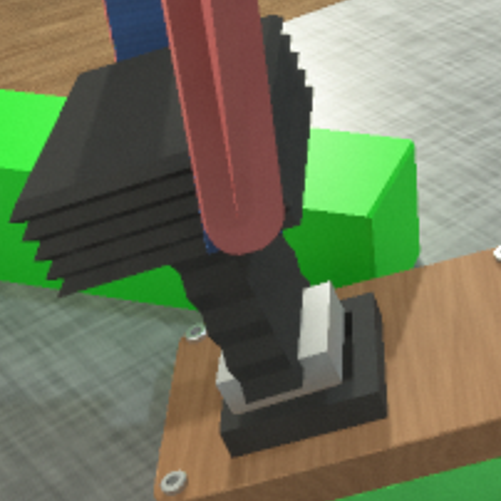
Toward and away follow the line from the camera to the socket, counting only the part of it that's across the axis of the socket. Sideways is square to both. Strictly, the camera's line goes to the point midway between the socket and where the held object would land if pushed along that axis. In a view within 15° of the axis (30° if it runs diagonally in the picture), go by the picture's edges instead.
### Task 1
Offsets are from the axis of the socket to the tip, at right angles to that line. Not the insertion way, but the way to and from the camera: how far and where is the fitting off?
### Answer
6.3 mm too close to the camera

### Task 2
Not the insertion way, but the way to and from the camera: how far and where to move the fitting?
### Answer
6.3 mm farther from the camera

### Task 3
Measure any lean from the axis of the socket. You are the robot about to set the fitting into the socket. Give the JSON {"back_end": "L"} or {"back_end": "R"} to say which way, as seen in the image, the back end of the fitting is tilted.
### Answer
{"back_end": "L"}

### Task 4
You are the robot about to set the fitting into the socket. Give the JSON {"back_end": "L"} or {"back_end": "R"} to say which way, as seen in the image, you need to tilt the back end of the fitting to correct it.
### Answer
{"back_end": "R"}

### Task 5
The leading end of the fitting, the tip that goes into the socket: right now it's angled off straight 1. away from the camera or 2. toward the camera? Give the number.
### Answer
2

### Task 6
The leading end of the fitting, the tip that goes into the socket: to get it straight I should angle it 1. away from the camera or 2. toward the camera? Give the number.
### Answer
1

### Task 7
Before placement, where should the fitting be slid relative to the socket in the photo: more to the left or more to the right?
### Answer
It should be slid more to the right.

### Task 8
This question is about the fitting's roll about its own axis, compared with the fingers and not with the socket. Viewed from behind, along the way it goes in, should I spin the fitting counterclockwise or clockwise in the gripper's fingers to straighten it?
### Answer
counterclockwise

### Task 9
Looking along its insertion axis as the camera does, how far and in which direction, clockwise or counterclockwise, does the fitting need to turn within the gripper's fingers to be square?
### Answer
It needs to turn 22.2° counterclockwise in the fingers.
